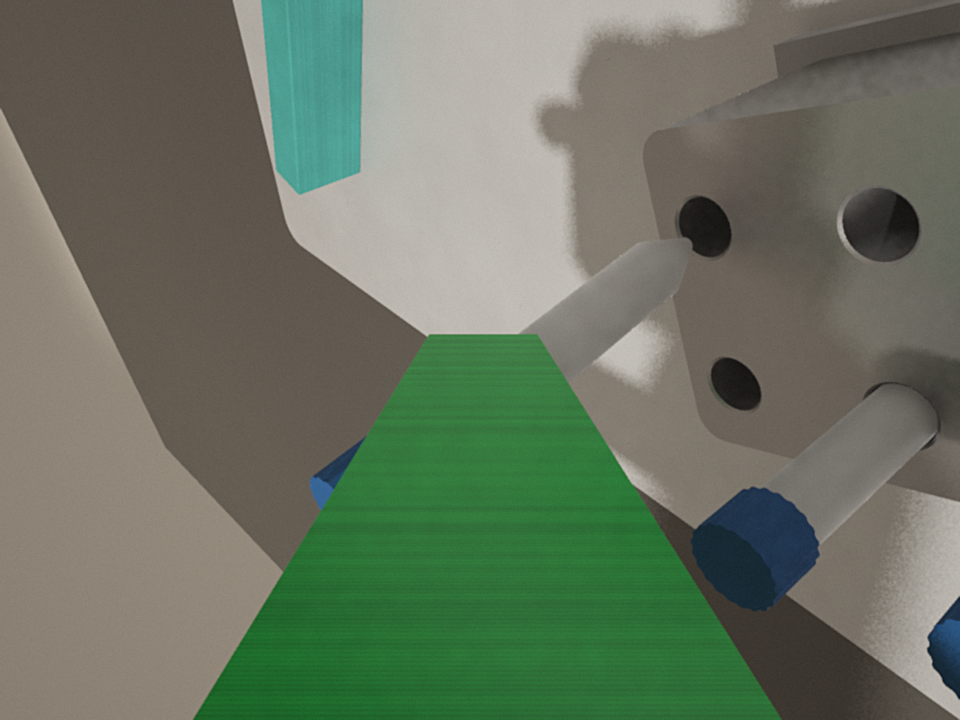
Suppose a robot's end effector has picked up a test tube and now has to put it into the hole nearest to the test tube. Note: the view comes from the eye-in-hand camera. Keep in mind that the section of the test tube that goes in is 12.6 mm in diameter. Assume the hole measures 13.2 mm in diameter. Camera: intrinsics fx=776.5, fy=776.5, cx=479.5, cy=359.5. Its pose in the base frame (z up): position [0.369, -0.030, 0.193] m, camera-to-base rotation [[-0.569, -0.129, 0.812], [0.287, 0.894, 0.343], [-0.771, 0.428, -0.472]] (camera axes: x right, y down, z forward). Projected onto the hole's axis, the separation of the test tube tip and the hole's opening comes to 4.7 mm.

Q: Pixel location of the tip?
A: (686, 244)

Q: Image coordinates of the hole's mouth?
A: (702, 228)

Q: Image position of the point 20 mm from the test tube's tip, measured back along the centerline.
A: (627, 291)

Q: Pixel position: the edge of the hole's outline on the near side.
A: (724, 216)

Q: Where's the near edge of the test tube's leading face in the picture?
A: (691, 241)

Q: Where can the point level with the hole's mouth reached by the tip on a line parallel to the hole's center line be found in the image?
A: (700, 236)

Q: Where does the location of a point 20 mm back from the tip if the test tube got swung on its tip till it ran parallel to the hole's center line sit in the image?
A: (619, 281)

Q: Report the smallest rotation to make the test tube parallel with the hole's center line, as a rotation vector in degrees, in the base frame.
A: [6, 4, 0]

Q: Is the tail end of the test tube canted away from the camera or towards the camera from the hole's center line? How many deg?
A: 1.4° towards

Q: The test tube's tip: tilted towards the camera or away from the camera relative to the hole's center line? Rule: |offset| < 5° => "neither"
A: neither

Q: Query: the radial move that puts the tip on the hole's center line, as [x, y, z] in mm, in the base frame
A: [-0.9, -1.7, 0.0]

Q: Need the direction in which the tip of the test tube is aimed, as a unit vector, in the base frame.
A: [0.07, -0.10, -0.99]

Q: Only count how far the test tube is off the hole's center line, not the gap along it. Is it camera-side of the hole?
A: No.

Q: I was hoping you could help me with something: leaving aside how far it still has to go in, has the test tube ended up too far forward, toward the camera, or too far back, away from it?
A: back

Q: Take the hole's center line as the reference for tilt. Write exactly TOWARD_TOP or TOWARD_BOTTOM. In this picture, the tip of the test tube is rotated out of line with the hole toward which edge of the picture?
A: TOWARD_TOP

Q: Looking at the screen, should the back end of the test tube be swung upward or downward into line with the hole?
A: upward

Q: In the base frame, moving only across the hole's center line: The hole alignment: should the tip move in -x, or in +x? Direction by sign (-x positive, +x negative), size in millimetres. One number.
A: 0.9

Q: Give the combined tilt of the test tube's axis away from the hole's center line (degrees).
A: 7.1

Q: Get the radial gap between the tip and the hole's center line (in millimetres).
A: 1.9
